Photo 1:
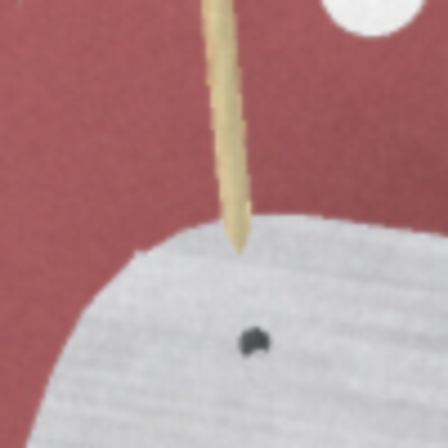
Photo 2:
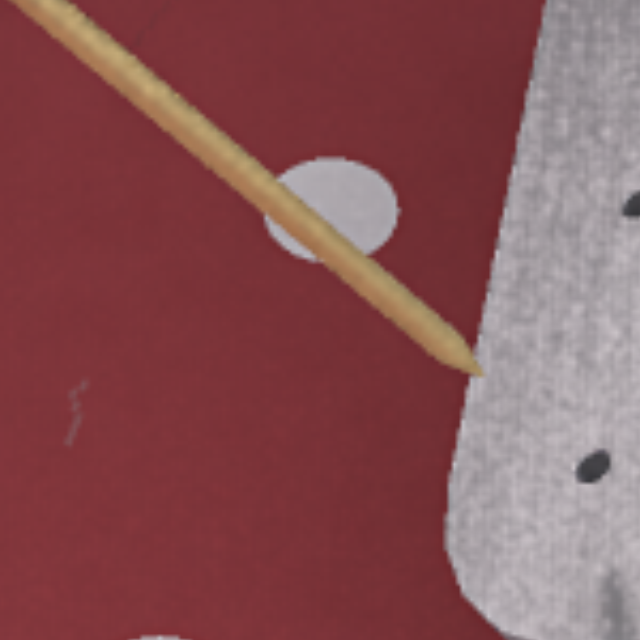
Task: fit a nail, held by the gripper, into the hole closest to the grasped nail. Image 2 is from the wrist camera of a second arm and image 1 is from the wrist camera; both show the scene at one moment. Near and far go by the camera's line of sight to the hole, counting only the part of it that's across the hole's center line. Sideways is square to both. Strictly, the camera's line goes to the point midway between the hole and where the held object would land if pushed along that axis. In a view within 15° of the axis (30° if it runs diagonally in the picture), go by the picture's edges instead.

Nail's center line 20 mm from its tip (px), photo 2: [277, 201]
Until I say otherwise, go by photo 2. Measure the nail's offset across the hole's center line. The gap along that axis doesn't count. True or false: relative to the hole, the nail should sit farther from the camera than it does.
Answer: False
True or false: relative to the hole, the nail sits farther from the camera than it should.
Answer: True
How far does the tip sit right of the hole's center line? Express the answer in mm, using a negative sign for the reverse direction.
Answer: -1.6
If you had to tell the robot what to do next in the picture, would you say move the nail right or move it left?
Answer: I'd say move it right.
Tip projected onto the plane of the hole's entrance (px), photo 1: [256, 321]
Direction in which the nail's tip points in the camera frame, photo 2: [0.68, 0.48, 0.55]
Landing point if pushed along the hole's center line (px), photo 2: [570, 475]
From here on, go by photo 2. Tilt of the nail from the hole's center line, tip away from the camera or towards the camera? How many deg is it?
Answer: 7 degrees towards
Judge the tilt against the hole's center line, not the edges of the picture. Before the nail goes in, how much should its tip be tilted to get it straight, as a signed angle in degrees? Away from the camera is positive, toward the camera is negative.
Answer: +7°
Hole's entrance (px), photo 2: [593, 466]
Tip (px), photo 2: [482, 375]
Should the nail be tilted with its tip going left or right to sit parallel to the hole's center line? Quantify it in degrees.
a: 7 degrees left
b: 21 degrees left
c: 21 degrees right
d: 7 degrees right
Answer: a
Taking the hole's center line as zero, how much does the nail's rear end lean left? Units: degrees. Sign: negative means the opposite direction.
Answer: 7
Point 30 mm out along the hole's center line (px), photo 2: [357, 194]
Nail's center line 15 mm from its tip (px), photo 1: [228, 126]
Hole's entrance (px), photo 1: [254, 342]
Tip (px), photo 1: [240, 253]
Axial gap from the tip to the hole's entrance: 11.7 mm
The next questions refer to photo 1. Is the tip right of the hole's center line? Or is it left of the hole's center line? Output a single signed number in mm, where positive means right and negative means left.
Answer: 0.5
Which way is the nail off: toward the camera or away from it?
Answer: Away from the camera, 1.7 mm.
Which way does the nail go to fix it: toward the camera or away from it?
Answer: Toward the camera, 1.7 mm.
